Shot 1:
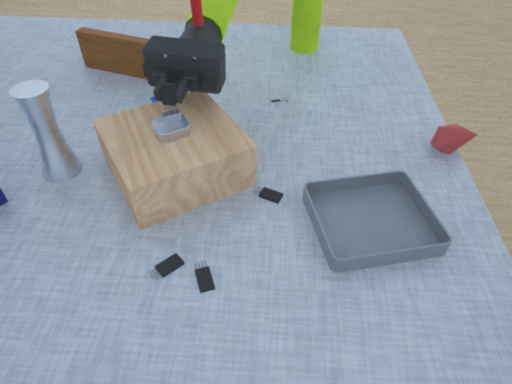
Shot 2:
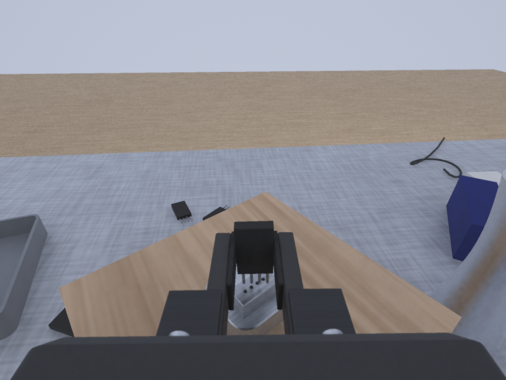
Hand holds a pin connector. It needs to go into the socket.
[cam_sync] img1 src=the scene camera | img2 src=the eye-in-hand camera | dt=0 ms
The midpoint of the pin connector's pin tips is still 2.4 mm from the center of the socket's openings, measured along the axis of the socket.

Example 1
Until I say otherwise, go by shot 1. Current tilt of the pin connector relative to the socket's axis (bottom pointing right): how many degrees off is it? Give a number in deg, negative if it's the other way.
-3

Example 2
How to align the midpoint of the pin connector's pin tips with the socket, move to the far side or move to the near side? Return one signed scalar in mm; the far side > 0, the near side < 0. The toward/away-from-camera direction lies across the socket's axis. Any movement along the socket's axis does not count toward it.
-1

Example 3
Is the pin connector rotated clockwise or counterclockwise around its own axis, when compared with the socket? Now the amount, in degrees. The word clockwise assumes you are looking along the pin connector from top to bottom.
40° clockwise

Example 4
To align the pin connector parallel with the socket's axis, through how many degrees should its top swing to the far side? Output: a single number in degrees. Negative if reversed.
-1

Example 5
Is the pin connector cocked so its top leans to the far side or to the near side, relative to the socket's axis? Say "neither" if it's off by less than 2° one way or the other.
neither

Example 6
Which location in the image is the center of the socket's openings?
(170, 113)

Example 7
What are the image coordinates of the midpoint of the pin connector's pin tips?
(170, 111)

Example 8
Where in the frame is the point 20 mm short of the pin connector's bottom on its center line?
(168, 95)

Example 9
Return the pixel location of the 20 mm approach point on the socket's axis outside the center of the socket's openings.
(168, 97)

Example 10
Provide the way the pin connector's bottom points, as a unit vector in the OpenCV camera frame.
[-0.05, 0.74, 0.67]

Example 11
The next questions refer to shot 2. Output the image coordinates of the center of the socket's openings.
(254, 285)

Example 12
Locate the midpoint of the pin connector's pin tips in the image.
(255, 282)

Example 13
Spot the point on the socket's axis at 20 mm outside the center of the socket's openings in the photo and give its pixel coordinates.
(255, 253)

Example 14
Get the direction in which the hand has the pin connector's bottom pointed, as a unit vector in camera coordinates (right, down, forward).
[0.03, 0.82, 0.57]

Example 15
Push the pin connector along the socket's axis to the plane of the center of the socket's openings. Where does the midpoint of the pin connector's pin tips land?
(255, 286)

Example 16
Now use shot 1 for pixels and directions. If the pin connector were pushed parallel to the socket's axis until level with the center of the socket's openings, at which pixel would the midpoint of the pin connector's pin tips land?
(170, 112)
